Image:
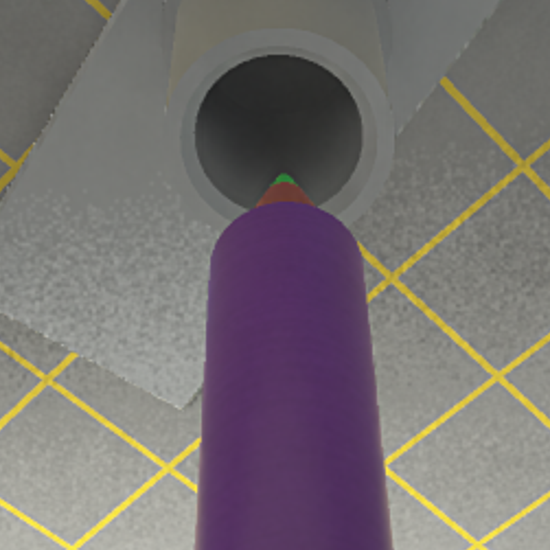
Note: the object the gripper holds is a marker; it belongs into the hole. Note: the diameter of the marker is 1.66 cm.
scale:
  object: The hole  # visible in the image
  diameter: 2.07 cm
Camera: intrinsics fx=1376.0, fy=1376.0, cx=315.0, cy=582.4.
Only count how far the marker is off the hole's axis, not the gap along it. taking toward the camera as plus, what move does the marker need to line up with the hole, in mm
+1.3 mm
